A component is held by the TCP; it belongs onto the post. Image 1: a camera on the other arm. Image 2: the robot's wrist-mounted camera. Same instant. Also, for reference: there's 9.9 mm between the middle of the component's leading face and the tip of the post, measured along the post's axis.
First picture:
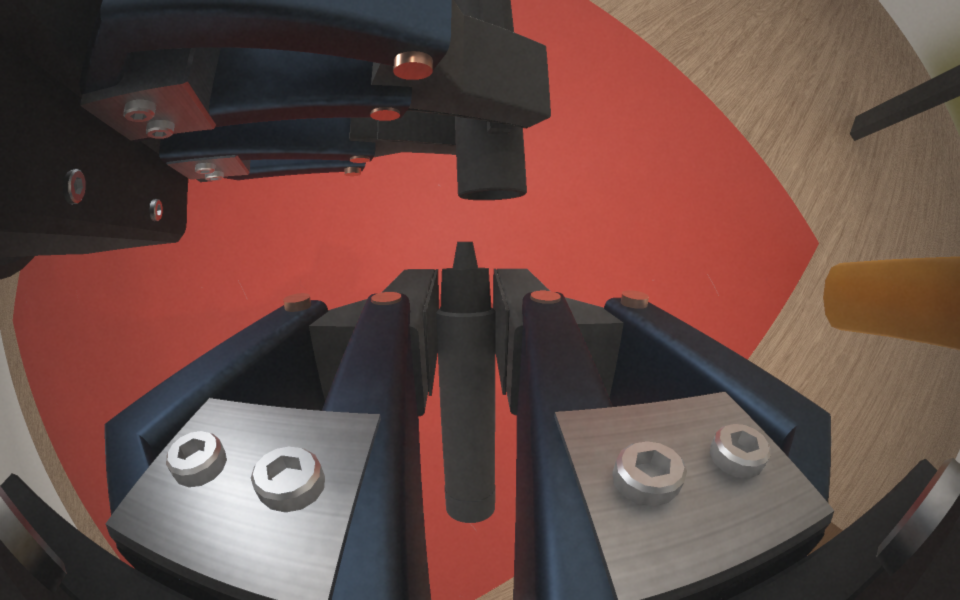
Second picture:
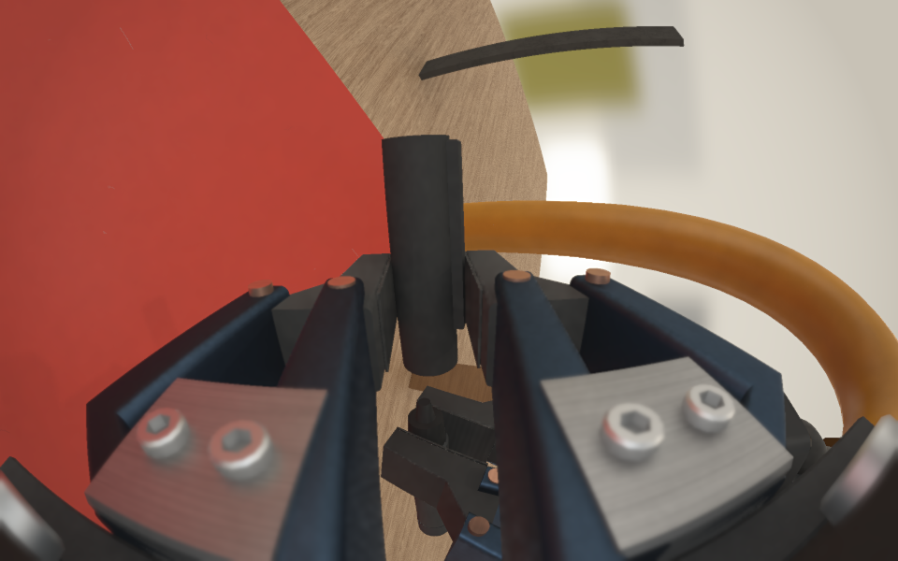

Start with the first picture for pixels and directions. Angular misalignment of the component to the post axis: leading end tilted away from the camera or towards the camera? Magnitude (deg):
1° towards

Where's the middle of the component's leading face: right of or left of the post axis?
right

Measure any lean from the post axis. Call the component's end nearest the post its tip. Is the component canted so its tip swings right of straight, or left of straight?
Right

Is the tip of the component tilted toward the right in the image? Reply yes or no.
yes

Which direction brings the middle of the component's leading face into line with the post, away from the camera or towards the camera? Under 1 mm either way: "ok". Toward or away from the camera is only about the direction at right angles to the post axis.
ok
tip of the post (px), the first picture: x=465, y=241
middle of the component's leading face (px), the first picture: x=492, y=195
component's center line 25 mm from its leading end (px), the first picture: x=486, y=90
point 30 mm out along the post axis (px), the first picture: x=464, y=108
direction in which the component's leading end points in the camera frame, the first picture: [0.05, 0.99, 0.12]
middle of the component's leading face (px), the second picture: x=430, y=360
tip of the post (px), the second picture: x=424, y=401
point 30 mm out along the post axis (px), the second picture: x=417, y=300
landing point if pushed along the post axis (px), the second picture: x=432, y=389
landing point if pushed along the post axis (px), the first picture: x=493, y=241

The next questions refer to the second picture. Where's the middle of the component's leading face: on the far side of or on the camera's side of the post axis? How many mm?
5.4 mm to the far side
